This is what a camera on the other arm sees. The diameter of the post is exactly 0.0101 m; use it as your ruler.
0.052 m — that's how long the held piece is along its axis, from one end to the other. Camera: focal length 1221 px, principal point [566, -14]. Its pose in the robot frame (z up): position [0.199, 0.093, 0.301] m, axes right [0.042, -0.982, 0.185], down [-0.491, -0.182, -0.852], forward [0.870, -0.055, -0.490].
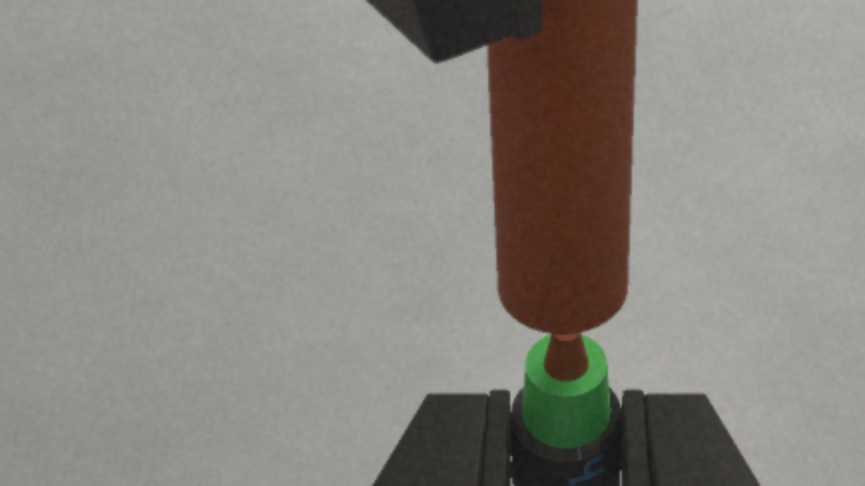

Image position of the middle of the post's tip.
[566, 330]

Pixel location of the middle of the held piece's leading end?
[562, 286]

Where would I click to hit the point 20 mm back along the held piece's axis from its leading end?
[561, 123]

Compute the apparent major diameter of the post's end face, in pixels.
28

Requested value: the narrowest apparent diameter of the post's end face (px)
21

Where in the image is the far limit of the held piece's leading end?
[562, 240]

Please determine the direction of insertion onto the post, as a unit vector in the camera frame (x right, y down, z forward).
[0.00, 0.85, 0.52]

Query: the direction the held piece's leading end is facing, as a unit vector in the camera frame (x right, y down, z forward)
[0.00, 0.85, 0.52]

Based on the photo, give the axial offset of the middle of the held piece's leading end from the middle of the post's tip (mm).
14.1

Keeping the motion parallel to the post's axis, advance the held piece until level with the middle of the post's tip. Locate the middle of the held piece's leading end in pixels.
[563, 385]

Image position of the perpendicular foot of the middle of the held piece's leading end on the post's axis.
[566, 233]

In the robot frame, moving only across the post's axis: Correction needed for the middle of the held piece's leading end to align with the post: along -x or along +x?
+x

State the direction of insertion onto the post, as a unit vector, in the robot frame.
[0.04, -0.18, -0.98]

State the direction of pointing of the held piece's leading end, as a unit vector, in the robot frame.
[0.04, -0.19, -0.98]

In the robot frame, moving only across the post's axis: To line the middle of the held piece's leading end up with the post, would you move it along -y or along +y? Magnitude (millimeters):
0.0 mm

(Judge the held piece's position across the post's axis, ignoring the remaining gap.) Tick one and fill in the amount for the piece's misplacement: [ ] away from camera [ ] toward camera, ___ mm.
Toward camera, 7.5 mm
